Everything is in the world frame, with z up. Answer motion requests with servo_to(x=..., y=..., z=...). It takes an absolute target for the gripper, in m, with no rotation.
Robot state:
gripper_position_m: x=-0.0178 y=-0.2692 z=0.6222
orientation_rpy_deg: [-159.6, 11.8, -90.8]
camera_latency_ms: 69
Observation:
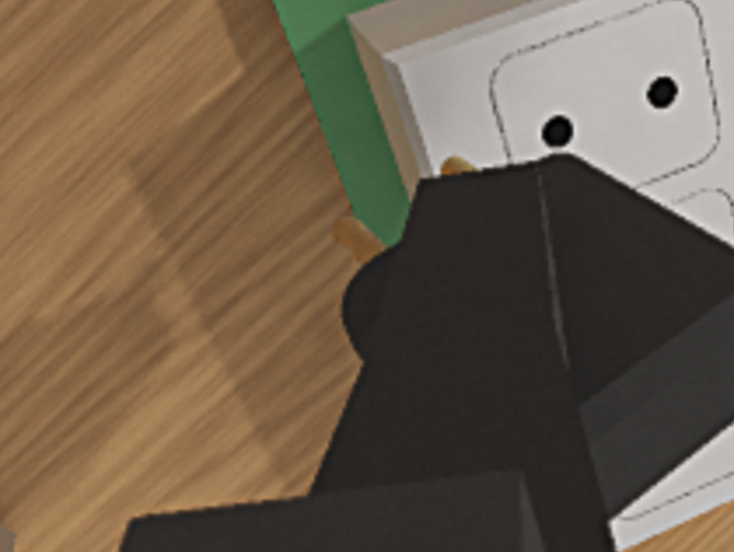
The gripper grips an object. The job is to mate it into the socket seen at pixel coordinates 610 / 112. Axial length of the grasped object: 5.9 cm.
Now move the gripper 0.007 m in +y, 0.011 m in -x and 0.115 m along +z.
servo_to(x=-0.0288, y=-0.2622, z=0.7372)
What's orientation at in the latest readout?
[-159.6, 11.8, -90.8]
